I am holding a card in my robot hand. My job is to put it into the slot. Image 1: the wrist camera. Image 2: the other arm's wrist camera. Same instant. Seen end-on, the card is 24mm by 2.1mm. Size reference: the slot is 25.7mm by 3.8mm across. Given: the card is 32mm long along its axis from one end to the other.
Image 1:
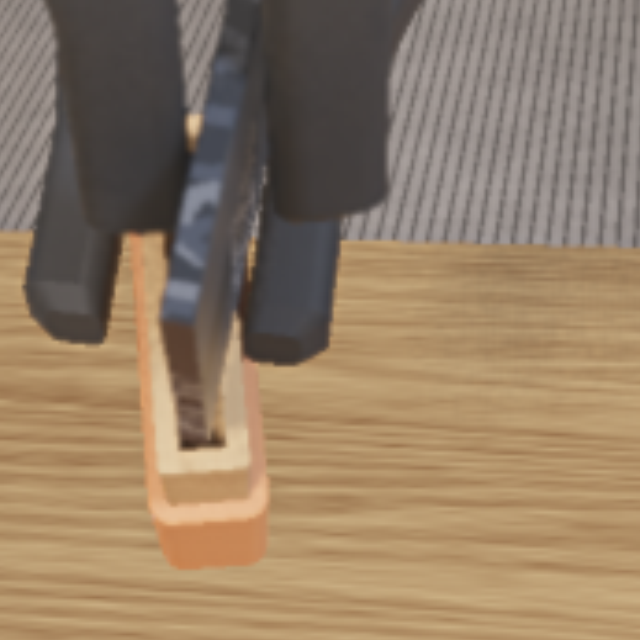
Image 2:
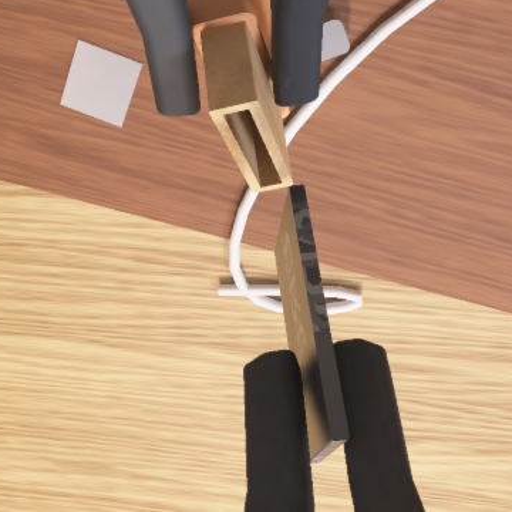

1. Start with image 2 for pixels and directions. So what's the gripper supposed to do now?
Twist the card 16° counterclockwise, as seen from its back end. Move the card 3.2 mm left and 2.5 mm closer to the camera. Then slide it straight in.
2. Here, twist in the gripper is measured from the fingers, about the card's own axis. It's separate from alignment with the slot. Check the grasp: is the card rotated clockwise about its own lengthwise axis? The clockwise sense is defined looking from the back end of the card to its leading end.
Yes
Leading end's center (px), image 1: [227, 282]
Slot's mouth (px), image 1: [189, 288]
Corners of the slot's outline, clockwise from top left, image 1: [154, 137], [201, 134], [227, 448], [177, 452]
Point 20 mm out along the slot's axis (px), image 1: [179, 206]
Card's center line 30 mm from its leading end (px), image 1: [218, 133]
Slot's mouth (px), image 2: [255, 152]
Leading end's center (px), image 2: [287, 219]
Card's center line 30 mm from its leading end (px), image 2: [322, 436]
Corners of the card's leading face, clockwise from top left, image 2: [288, 184], [304, 183], [286, 248], [273, 249]
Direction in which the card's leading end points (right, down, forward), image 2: [-0.08, -0.86, 0.50]
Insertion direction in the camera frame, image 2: [-0.08, -0.86, 0.50]
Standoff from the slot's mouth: 10.6 mm
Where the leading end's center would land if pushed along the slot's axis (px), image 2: [277, 156]
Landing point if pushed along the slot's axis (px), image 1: [229, 321]
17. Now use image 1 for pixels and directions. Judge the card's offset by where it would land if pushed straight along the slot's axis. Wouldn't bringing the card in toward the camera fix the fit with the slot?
No
